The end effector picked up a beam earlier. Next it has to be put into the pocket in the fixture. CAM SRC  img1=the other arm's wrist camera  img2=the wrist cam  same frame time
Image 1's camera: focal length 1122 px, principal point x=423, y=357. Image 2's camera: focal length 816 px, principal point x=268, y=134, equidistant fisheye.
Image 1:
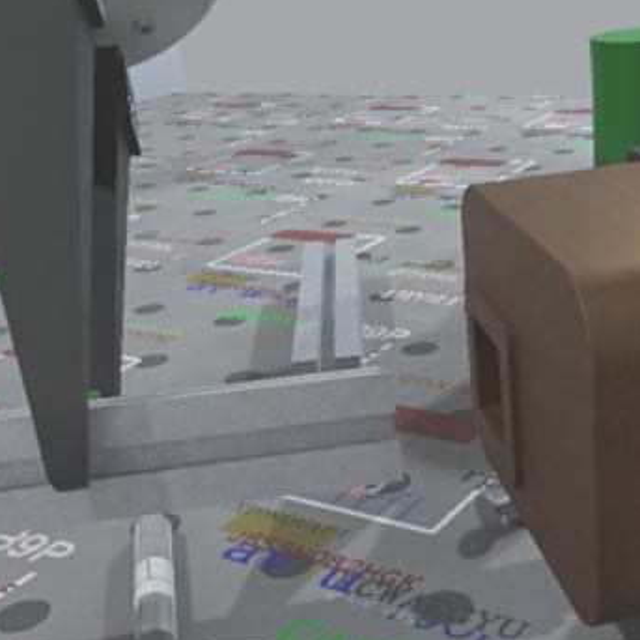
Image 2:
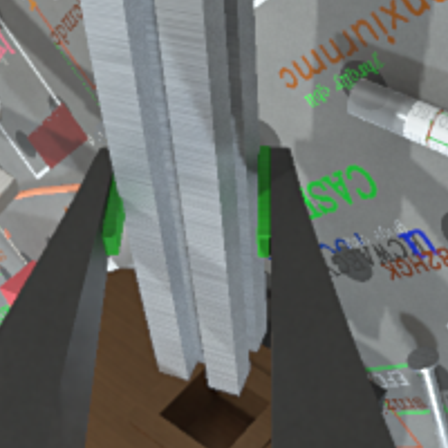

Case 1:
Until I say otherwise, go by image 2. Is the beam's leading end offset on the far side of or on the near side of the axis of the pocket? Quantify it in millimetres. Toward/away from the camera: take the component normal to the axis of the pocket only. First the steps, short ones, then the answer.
Image 2: tip at x=214, y=349, pocket at x=214, y=408
Image 1: tip at x=389, y=421, pocket at x=488, y=379
Let g be the gap along the axis, d the offset away from image 2's camera, and s the offset to the right in image 2
s ≈ 1.3 mm
In image 2 it looks 14.3 mm out along the axis: 0.51 g + 0.86 d - 0.01 s = 14.3
In image 1 it looks 19.7 mm out along the axis: 0.98 g - 0.07 d + 0.19 s = 19.7
Solving: g = 20.2 mm, d = 4.7 mm
Answer: far side, 4.7 mm
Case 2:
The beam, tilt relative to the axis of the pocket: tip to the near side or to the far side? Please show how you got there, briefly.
If it were straight, the beam would be seen about 35° from end-on
It's seen about 33° from end-on
Its back end leans 35 - 33 = 2° to the near side, so its tip points to the far side
Answer: far side
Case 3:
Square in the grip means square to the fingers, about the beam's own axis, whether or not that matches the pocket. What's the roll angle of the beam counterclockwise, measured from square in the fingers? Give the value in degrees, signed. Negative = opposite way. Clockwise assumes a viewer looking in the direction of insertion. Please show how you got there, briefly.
Across its tip, its midline runs from x=175, y=338 to x=253, y=360
Square in the fingers, that would run from x=172, y=349 to x=255, y=349
So it's rolled about 19° clockwise
Answer: -19
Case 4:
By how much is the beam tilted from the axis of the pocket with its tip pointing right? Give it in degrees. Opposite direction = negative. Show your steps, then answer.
Tip at x=214, y=349
50 mm back along its center line: x=195, y=209
If it were straight, that would be at x=201, y=203
The difference has a component of 6.4 px left
At about 5.15 px/mm, that's 6.4 / 5.15 = 1.2 mm
Its back end leans asin(1.2 / 50) = 1° that way, so its tip points right
Answer: 1
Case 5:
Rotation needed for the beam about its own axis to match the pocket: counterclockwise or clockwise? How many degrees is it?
clockwise, 18°
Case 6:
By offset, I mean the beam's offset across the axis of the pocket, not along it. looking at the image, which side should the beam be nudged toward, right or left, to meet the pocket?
left
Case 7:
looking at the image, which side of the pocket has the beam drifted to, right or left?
right
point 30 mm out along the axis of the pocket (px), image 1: x=335, y=404
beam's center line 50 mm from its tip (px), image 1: x=122, y=455
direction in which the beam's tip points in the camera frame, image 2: [0.02, 0.74, 0.67]
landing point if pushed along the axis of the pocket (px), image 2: x=218, y=393
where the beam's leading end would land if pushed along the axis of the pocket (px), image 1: x=492, y=404
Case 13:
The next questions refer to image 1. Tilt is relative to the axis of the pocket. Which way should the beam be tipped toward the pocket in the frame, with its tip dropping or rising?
rising
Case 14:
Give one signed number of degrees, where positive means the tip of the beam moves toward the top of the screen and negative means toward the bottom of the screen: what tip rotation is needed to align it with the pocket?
2
